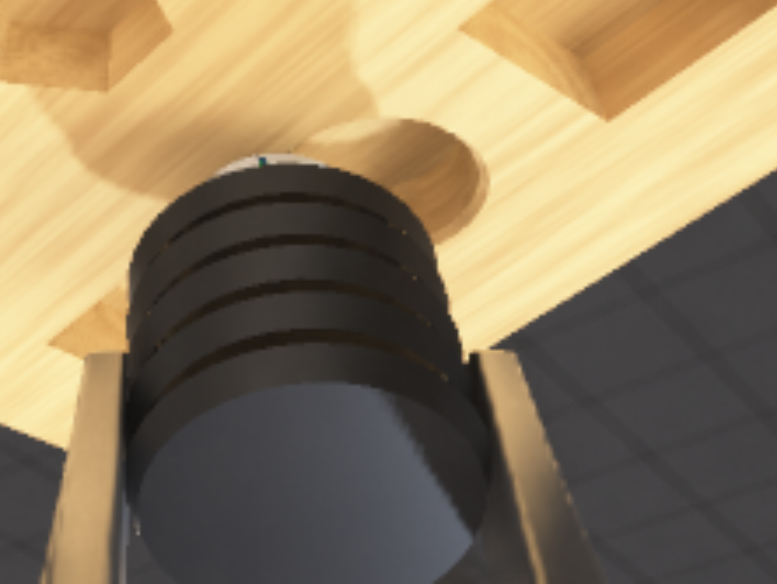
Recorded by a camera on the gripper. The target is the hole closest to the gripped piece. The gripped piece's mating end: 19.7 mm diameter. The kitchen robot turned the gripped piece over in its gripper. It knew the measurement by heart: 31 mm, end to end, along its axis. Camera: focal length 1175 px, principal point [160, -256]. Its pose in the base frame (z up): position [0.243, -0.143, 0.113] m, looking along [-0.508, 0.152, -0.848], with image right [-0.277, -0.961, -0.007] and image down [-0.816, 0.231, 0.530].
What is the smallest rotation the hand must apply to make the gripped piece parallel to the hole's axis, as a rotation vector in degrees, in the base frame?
[-4, -9, 0]
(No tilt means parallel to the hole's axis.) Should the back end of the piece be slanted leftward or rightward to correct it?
It should be slanted leftward.
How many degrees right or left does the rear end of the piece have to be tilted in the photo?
3° left.
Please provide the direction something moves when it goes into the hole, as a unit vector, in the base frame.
[0.00, 0.00, -1.00]
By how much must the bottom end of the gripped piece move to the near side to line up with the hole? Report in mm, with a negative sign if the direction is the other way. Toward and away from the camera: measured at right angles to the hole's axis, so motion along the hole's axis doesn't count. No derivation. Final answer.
+0.8
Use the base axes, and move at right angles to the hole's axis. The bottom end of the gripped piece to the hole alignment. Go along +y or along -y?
-y
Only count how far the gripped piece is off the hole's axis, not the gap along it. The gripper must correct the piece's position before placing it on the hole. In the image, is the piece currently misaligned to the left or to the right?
To the left
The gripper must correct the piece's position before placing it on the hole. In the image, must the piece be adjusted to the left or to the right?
To the right
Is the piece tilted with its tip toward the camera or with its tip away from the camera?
It's tilted 10° with its tip away from the camera.
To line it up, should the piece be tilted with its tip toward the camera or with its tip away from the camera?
Tilt it 10° with its tip toward the camera.
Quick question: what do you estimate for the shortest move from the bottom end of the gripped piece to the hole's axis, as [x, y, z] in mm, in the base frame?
[-0.6, -11.5, 0.0]
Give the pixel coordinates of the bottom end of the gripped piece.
[274, 222]
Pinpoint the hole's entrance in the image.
[378, 192]
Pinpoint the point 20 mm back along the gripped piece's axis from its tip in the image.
[295, 387]
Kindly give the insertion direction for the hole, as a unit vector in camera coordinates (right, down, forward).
[0.01, -0.53, 0.85]
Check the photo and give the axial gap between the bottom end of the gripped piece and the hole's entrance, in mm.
2.0 mm
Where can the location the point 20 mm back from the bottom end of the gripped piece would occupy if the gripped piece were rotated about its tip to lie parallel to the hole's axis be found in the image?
[290, 411]
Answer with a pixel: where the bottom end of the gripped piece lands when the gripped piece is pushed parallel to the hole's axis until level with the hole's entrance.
[272, 206]
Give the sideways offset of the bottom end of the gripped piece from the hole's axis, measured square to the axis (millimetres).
11.5 mm
